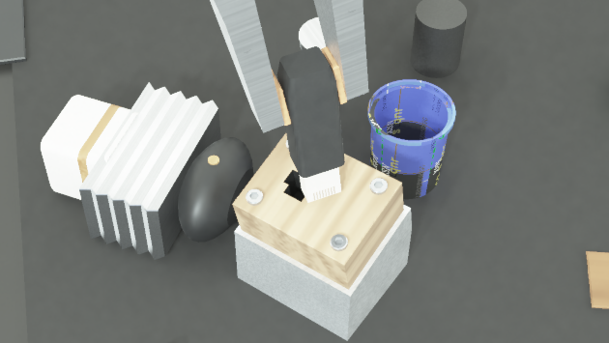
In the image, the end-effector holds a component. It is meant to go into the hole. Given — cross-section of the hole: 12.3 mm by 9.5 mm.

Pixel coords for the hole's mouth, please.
(302, 183)
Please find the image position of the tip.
(321, 190)
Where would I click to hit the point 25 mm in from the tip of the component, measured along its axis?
(314, 137)
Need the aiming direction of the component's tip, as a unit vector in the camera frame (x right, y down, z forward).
[0.15, 0.65, 0.74]
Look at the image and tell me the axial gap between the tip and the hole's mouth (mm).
1
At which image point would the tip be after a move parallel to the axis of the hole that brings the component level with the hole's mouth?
(321, 192)
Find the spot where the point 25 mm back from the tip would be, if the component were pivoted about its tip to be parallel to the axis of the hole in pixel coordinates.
(313, 151)
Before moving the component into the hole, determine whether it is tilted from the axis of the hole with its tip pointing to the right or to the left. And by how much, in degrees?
2 deg left
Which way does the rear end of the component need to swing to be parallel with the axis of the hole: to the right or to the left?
Left
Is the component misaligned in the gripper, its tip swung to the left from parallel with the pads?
Yes
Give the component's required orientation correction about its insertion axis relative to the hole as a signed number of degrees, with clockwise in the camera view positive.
-36°
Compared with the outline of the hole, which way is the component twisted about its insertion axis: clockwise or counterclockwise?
It's twisted clockwise.
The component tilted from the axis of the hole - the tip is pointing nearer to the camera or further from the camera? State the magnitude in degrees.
12 deg nearer
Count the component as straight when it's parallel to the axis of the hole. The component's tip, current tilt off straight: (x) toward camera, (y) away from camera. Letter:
x
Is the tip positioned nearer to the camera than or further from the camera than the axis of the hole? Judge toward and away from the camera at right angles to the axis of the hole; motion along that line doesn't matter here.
Nearer
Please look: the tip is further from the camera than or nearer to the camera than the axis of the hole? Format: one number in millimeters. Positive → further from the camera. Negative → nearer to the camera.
-5
